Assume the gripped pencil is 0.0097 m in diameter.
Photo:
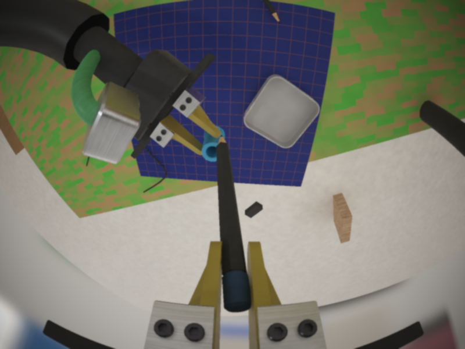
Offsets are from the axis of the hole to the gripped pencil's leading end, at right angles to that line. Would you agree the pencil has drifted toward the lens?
Yes
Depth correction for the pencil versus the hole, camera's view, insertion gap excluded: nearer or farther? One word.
farther
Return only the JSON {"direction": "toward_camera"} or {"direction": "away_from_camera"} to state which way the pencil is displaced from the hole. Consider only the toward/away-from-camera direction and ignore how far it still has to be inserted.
{"direction": "toward_camera"}
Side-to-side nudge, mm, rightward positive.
-6.5 mm
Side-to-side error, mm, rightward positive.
6.5 mm
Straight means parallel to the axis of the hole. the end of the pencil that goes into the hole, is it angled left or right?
left
